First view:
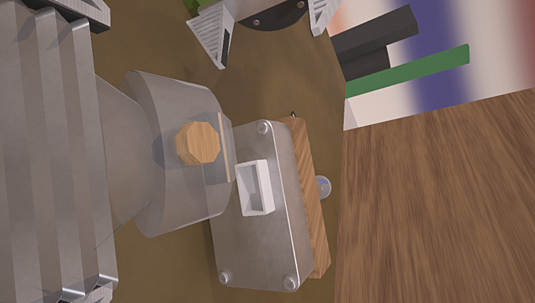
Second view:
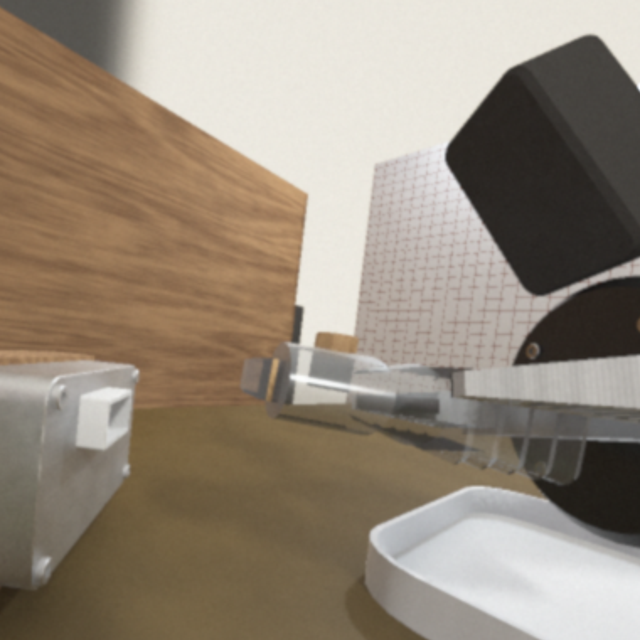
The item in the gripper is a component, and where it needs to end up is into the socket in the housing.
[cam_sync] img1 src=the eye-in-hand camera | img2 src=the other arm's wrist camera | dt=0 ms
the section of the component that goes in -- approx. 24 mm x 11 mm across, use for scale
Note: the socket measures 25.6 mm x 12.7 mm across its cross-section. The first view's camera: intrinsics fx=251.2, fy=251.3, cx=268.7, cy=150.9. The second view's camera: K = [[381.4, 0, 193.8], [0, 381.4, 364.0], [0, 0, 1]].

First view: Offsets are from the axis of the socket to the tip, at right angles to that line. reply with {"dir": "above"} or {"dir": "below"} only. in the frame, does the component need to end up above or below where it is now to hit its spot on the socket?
{"dir": "below"}

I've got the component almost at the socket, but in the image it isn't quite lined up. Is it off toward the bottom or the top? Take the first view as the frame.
top

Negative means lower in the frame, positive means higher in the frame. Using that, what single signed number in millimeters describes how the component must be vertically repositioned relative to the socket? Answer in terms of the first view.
-19.0 mm

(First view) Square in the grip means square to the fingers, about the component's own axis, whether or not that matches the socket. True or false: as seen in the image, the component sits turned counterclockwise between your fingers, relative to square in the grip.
True

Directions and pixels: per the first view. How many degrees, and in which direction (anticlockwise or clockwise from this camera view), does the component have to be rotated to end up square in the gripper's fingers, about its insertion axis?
9.4°, clockwise

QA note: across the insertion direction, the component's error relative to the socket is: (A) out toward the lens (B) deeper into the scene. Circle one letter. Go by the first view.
A

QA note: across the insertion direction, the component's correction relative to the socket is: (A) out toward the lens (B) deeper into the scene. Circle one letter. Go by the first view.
B

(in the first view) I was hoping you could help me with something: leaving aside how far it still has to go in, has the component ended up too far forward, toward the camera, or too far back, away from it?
forward

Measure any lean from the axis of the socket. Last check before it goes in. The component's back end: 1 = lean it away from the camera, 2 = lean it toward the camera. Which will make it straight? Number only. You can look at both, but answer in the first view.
2

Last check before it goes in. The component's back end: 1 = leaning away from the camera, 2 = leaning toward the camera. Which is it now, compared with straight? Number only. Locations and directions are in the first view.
1
